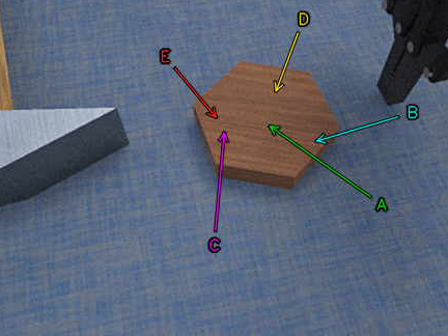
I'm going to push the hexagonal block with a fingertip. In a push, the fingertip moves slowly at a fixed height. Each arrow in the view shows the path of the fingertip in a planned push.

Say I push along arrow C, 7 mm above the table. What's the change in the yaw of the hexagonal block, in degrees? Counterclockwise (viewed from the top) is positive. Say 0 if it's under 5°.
-26
